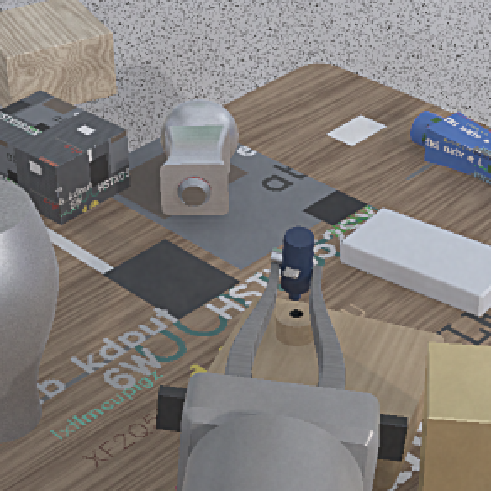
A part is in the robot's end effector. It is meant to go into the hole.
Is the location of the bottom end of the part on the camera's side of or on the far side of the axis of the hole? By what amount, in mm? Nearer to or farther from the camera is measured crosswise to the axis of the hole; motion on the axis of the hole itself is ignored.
far side, 1.0 mm
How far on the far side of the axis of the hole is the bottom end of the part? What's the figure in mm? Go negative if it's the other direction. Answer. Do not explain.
1.0
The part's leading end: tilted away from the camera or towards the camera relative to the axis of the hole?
away
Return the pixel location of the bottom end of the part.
(294, 296)
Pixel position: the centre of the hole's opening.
(296, 313)
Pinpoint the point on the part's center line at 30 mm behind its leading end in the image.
(298, 252)
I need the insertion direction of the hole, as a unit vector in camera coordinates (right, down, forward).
[0.06, 0.86, 0.51]
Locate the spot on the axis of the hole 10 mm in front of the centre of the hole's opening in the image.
(296, 296)
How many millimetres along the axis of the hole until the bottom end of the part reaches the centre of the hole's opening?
9.0 mm
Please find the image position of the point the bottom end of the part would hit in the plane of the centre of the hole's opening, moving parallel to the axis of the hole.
(294, 312)
